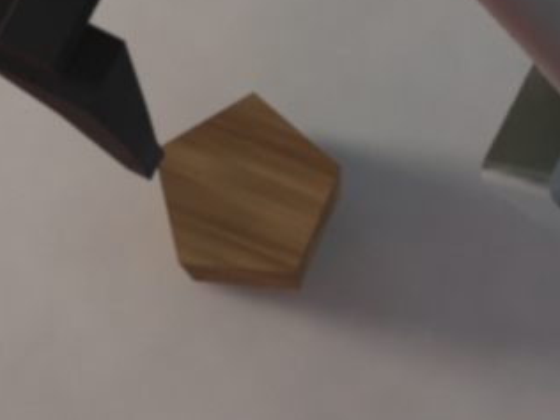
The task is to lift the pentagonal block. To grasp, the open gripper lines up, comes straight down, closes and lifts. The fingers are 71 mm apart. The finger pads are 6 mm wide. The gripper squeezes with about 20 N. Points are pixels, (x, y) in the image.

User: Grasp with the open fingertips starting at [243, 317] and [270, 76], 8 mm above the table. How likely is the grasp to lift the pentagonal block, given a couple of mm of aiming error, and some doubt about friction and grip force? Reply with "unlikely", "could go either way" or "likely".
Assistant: likely
